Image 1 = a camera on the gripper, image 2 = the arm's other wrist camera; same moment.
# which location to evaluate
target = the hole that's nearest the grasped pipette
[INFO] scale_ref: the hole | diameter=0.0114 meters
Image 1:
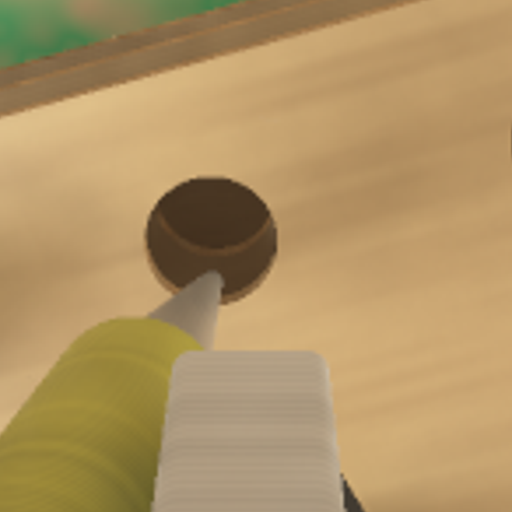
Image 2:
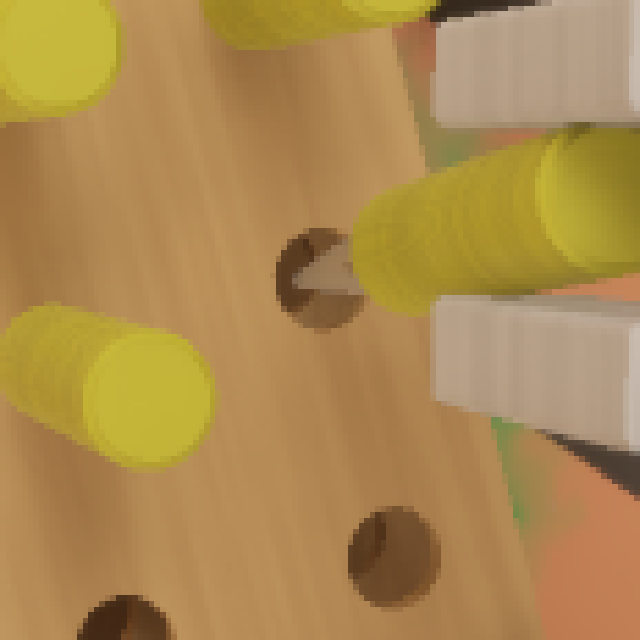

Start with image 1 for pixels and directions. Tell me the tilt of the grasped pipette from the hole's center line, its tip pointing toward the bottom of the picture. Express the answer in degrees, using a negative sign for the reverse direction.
0
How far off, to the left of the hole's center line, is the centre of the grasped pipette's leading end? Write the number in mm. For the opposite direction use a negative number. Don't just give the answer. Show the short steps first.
Tip at (212, 281), hole at (210, 241)
Gap along the axis ≈ 1.5 mm
Pushed straight in, it lands at (212, 276)
Its miss has a component of 1.5 px to the right
Scale that way ≈ 11.73 px/mm
Offset = 1.5 / 11.73 = 0.1 mm
So: -0.1
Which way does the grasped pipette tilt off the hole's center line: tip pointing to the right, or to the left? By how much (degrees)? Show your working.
Tip at (212, 281)
50 mm back along its center line: (77, 504)
If it were straight, that would be at (192, 505)
The difference has a component of 115.2 px to the left
At about 16.76 px/mm, that's 115.2 / 16.76 = 6.9 mm
Its tail end leans asin(6.9 / 50) = 8° that way, so its tip points to the right
So: Right, 8°
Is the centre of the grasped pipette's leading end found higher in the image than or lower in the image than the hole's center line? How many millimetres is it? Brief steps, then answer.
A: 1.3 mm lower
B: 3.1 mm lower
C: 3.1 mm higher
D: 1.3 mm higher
Tip at (212, 281), hole at (210, 241)
Gap along the axis ≈ 1.5 mm
Pushed straight in, it lands at (212, 276)
Its miss has a component of 35.2 px toward the bottom of the picture
Scale that way ≈ 11.4 px/mm
Offset = 35.2 / 11.4 = 3.1 mm
So: B
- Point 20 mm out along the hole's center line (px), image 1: (204, 307)
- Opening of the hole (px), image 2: (323, 278)
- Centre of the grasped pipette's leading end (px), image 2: (301, 280)
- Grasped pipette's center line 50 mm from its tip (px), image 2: (493, 228)
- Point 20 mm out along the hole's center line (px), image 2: (391, 288)
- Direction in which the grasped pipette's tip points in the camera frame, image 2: [-0.21, 0.14, 0.97]
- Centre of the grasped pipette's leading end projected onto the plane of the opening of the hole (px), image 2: (296, 280)
